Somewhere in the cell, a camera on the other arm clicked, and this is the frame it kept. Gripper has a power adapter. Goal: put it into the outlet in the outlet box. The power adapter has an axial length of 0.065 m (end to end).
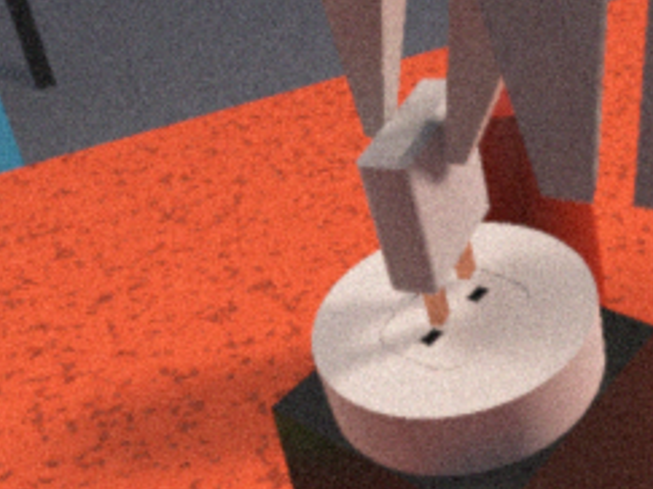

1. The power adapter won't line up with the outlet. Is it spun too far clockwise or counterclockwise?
It's spun 17.9° too far counterclockwise.
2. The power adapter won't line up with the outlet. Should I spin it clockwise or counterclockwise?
Spin it 17.9° clockwise.
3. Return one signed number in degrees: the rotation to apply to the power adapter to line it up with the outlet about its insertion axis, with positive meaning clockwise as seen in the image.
17.9
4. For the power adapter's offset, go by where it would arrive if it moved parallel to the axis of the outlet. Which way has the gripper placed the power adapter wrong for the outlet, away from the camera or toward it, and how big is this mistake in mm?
Away from the camera, 5.3 mm.
